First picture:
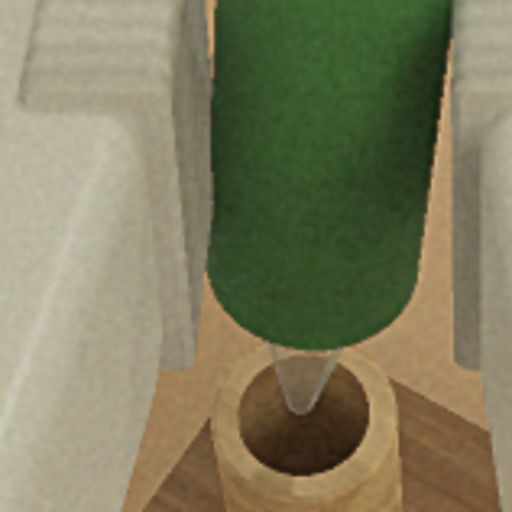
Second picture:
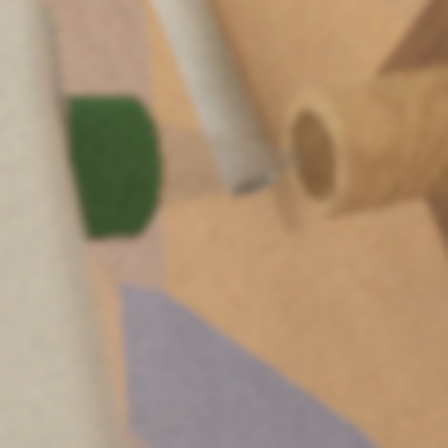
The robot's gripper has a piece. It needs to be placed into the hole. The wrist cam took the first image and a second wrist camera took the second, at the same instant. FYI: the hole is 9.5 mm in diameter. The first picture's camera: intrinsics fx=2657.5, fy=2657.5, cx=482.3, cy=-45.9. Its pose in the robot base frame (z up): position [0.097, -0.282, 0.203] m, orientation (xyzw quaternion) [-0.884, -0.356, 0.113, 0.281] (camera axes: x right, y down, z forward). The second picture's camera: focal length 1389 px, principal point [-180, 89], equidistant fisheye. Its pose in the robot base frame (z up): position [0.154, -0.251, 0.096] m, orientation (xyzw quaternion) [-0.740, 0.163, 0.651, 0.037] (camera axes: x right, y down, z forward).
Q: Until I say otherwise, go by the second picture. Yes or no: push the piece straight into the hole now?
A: No. Swing the piece's tail end 8 degrees down in the image, pivoting on its leading end. Then guide it straight in.
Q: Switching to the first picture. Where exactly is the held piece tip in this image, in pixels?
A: [300, 403]
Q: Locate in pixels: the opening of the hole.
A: [303, 414]
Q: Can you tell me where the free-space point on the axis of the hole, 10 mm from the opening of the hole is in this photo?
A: [295, 350]
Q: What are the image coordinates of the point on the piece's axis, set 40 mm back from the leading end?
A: [332, 40]
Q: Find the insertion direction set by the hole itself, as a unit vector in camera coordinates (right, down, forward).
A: [0.00, 0.58, 0.82]
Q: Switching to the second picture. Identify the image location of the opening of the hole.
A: [312, 155]
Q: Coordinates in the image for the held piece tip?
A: [295, 160]
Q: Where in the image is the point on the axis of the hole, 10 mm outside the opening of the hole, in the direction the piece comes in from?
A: [225, 173]
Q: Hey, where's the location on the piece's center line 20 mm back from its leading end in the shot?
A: [106, 167]
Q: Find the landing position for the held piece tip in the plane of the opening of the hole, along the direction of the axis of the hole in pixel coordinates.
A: [313, 157]
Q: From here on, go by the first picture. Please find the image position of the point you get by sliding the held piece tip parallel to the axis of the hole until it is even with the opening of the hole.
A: [302, 416]
